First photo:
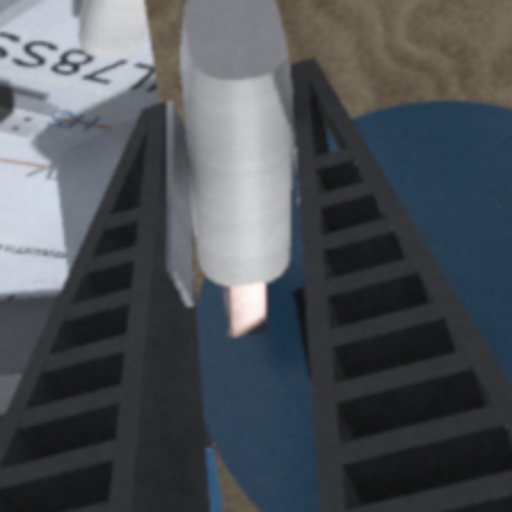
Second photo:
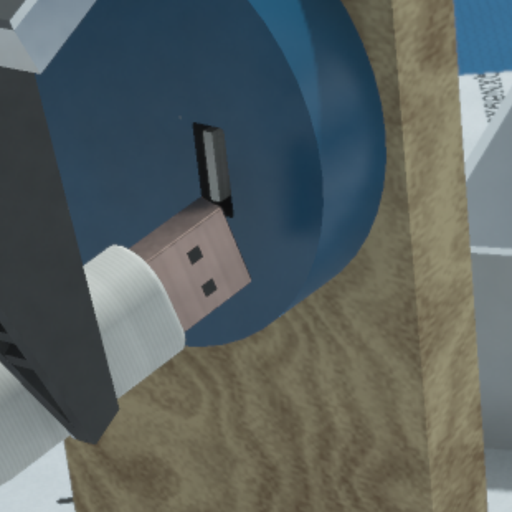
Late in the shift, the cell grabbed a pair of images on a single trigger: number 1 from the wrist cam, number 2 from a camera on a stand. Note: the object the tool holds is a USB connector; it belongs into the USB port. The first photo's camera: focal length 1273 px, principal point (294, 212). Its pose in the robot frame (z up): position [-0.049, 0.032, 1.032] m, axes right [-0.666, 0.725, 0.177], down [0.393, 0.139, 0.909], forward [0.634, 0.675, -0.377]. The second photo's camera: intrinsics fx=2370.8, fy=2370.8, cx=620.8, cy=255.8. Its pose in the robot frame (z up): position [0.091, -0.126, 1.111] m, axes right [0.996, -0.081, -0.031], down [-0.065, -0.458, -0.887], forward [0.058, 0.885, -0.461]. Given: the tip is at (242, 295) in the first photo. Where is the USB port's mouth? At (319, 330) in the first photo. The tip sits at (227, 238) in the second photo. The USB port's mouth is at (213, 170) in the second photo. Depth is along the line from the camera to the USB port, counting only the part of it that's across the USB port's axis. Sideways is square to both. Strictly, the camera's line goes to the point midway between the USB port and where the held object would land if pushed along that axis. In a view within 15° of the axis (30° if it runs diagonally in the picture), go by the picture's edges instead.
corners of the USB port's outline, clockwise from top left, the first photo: (292, 289), (328, 280), (347, 373), (309, 382)
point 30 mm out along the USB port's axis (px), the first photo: (258, 259)
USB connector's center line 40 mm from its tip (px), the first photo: (235, 62)
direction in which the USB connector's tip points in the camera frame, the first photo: [-0.02, 0.63, 0.78]
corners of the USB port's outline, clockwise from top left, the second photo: (191, 121), (223, 128), (234, 218), (203, 211)
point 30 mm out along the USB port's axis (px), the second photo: (52, 271)
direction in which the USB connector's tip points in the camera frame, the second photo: [0.69, -0.57, 0.45]
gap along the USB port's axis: 7.5 mm
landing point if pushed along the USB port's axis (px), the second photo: (264, 213)
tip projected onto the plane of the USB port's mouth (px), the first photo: (257, 311)
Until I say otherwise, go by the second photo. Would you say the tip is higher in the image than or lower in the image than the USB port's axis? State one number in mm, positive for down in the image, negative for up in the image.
8.0
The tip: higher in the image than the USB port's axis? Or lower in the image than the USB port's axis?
lower
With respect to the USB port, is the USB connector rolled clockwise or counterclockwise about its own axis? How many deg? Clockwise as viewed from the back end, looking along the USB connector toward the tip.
counterclockwise, 1°
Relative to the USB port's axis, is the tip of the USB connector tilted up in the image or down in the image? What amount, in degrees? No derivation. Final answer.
up, 3°
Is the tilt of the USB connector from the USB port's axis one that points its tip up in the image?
yes
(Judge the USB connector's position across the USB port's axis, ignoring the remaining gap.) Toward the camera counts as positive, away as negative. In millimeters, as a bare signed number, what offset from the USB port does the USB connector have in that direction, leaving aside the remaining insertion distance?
3.4
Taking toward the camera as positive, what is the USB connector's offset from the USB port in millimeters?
3.4 mm
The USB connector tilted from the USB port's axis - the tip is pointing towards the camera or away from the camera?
towards
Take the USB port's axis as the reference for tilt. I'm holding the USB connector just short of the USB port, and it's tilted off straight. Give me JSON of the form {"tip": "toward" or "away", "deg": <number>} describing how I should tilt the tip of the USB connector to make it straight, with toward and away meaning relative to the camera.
{"tip": "away", "deg": 23}
